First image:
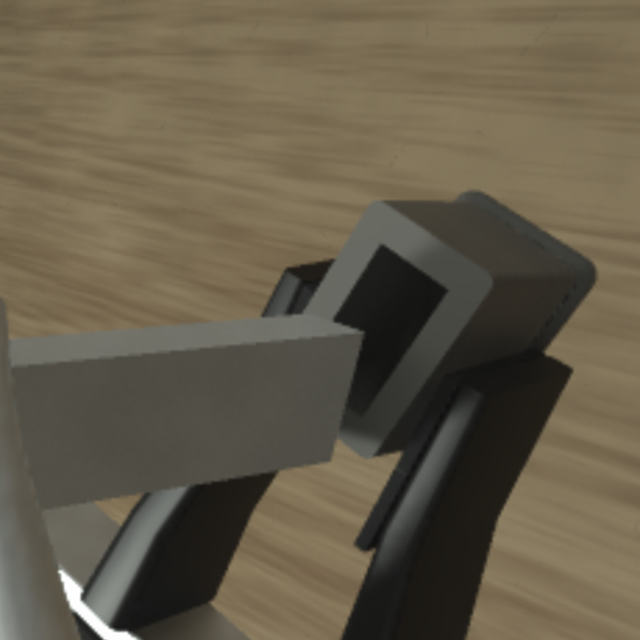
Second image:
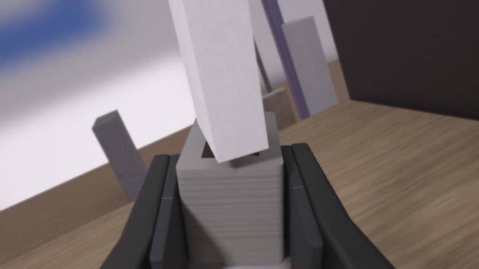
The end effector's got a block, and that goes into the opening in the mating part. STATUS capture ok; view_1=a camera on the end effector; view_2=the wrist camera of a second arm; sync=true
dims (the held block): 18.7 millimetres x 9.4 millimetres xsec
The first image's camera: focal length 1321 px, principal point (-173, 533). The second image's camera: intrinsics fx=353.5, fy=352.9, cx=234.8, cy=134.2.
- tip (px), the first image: (321, 387)
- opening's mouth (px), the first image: (371, 332)
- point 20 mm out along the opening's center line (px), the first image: (286, 340)
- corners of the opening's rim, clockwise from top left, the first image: (381, 242), (449, 289), (361, 418), (300, 369)
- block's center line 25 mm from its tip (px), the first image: (192, 404)
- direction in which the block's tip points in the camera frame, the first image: [0.86, -0.14, 0.49]
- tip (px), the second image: (229, 135)
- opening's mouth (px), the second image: (232, 136)
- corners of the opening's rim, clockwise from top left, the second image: (211, 120), (257, 118), (259, 155), (200, 158)
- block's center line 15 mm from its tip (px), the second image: (215, 63)
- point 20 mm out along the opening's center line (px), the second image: (225, 46)
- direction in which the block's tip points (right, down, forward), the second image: [0.16, 0.87, 0.46]
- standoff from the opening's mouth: 4.0 mm
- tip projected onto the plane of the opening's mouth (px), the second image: (231, 153)
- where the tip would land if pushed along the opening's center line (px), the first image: (337, 385)
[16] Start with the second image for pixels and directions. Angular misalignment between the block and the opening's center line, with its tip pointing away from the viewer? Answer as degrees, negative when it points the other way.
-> 4
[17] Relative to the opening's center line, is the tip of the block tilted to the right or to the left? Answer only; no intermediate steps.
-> right
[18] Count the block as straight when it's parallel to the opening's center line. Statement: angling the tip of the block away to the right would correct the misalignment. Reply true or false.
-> false
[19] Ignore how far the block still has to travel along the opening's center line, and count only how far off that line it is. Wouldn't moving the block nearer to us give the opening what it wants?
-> No
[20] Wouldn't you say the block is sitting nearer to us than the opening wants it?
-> Yes
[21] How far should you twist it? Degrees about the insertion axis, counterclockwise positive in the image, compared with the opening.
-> -19
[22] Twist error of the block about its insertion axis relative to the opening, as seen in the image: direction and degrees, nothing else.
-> counterclockwise 19°
